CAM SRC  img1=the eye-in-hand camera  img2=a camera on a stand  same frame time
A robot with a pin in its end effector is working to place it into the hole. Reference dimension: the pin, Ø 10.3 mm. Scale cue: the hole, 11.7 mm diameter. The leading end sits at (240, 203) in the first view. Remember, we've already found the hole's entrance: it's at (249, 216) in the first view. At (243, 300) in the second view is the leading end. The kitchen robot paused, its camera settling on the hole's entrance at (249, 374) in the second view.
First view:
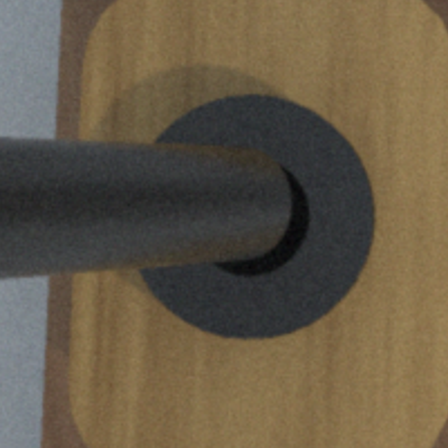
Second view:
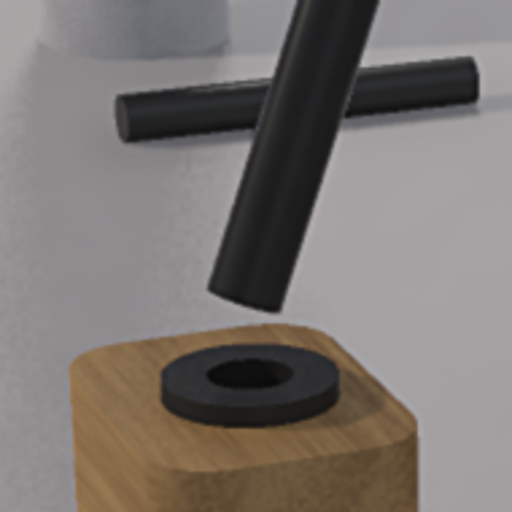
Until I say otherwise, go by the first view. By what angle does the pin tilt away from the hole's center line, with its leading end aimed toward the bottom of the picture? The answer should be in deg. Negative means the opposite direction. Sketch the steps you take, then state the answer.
Leading end at (240, 203)
30 mm back along its center line: (33, 207)
If it were straight, that would be at (178, 180)
The difference has a component of 25.0 px toward the bottom of the picture
At about 13.54 px/mm, that's 25.0 / 13.54 = 1.8 mm
Its back end leans asin(1.8 / 30) = 3° that way, so its leading end points toward the top of the picture
=> -3
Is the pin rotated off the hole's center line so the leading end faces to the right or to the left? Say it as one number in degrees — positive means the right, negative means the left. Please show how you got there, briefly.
Leading end at (240, 203)
30 mm back along its center line: (33, 207)
If it were straight, that would be at (178, 180)
The difference has a component of 151.6 px to the left
At about 13.56 px/mm, that's 151.6 / 13.56 = 11.2 mm
Its back end leans asin(11.2 / 30) = 22° that way, so its leading end points to the right
=> +22
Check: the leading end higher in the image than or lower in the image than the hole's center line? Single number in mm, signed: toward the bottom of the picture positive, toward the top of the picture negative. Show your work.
Leading end at (240, 203), hole at (249, 216)
Gap along the axis ≈ 10.6 mm
Pushed straight in, it lands at (257, 209)
Its miss has a component of 7.2 px toward the top of the picture
Scale that way ≈ 10.32 px/mm
Offset = 7.2 / 10.32 = 0.7 mm
=> -0.7
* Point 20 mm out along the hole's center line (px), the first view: (215, 205)
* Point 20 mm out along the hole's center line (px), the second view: (244, 230)
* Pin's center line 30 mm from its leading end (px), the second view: (312, 82)
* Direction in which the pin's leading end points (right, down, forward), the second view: [-0.32, 0.92, 0.21]
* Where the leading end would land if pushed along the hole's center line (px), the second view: (246, 376)
